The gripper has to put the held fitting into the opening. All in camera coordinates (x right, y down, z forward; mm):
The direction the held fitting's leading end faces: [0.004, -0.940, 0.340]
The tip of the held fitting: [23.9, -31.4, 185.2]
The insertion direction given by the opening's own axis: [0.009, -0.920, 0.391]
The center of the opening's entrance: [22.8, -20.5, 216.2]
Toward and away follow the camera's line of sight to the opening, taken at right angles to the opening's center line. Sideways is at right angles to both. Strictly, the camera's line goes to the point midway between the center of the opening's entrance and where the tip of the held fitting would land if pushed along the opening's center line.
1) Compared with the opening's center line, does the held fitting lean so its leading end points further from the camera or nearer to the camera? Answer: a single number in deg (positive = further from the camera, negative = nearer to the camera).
-3.2

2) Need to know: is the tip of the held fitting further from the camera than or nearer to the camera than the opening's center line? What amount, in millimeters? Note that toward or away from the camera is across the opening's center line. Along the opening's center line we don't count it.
32.4 mm nearer

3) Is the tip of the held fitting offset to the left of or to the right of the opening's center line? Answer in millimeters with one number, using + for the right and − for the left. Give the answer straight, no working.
+5.3
